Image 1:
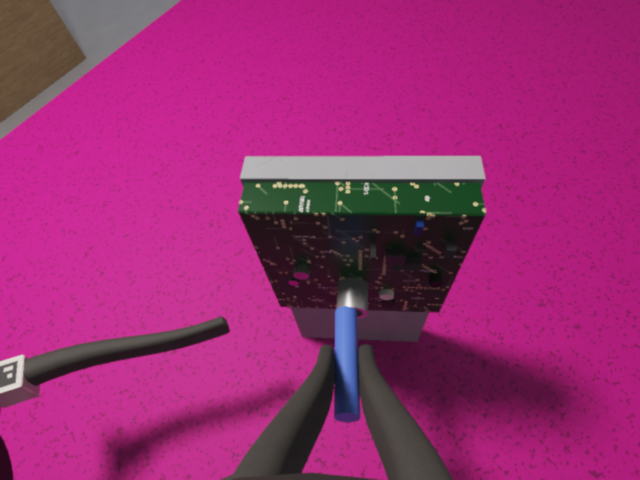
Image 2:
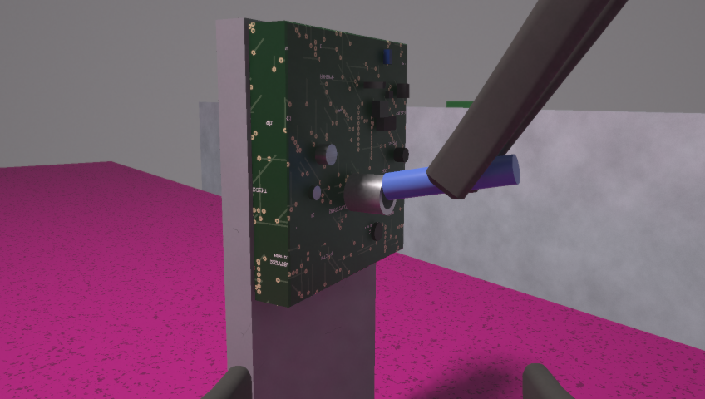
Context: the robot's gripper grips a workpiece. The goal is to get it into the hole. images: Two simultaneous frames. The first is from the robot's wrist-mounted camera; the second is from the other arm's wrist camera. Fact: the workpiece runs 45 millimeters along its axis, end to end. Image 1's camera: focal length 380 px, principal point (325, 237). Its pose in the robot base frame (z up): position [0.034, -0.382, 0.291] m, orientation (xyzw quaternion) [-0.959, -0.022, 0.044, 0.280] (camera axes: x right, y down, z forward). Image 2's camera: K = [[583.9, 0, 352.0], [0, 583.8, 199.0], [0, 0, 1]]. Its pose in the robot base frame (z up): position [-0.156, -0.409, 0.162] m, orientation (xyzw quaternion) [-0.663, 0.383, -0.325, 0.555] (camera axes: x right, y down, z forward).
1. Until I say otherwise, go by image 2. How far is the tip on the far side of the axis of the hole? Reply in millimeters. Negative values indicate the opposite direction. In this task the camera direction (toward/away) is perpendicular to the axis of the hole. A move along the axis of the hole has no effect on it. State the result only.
-3.1
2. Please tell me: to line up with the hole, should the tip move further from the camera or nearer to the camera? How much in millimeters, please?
Further, 3.1 mm
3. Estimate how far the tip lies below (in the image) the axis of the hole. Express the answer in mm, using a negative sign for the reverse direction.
-3.1
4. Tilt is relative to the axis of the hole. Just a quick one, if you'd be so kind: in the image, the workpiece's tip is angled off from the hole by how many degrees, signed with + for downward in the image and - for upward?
+12°
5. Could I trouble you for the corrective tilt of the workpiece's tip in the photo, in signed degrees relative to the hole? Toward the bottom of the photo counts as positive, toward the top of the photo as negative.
-12°
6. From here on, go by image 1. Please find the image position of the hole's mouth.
(351, 313)
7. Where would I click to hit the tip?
(346, 312)
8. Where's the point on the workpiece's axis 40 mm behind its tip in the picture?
(347, 404)
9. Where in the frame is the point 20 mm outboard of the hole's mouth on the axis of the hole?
(350, 357)
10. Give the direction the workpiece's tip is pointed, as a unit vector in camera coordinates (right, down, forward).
[0.03, -0.72, 0.69]
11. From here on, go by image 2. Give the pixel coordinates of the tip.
(388, 186)
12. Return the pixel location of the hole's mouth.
(388, 195)
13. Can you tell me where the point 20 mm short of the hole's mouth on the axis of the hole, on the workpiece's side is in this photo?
(441, 200)
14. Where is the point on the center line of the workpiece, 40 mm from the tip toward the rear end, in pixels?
(501, 171)
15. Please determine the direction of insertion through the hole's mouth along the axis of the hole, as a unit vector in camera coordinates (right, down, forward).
[-0.87, -0.09, 0.49]
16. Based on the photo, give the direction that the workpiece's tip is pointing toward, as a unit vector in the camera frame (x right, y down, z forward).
[-0.88, 0.11, 0.47]
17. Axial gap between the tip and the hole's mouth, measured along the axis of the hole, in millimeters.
1.1 mm
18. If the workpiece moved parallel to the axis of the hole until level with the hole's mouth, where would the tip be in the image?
(385, 186)
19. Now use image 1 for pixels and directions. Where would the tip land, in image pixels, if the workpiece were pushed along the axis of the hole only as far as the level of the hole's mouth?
(346, 310)
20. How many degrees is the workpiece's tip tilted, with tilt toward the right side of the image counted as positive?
-3°
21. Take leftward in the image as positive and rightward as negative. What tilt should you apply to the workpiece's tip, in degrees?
-3°
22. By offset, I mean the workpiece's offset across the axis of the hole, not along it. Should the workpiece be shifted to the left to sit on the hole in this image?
No
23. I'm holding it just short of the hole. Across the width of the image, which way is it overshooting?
To the left.
